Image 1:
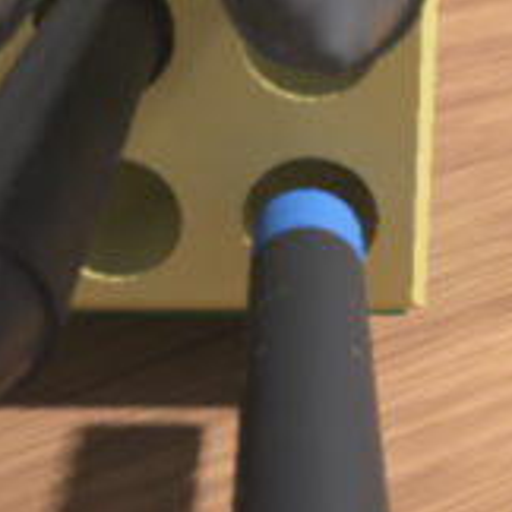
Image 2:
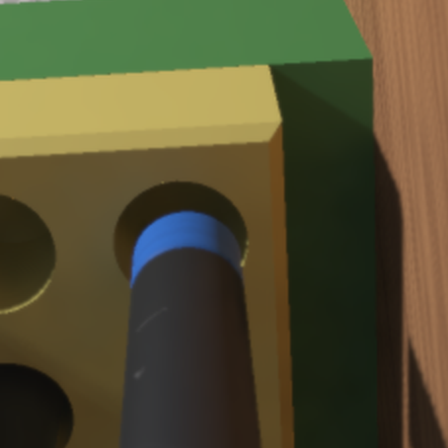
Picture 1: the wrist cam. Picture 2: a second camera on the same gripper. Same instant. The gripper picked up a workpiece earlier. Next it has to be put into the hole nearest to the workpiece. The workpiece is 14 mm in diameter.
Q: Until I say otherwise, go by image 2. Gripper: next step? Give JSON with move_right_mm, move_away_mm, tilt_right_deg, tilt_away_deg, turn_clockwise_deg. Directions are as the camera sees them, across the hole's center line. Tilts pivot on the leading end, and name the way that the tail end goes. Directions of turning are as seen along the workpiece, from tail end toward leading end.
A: {"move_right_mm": -0.8, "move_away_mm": -0.5, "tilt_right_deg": 0, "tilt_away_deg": 0, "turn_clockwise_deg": 0}
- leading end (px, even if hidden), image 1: x=305, y=236
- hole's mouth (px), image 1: x=310, y=219
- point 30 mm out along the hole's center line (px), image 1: x=312, y=344
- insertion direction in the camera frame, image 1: [0.00, -0.33, 0.94]
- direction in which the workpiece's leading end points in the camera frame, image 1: [0.00, -0.33, 0.94]
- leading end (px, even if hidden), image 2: x=187, y=257
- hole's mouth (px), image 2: x=180, y=243
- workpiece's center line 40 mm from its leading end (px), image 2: x=190, y=442
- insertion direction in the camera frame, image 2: [0.00, -0.33, 0.94]
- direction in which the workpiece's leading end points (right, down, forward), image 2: [0.00, -0.33, 0.94]
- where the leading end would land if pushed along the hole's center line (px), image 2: x=187, y=246
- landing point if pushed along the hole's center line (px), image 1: x=305, y=225
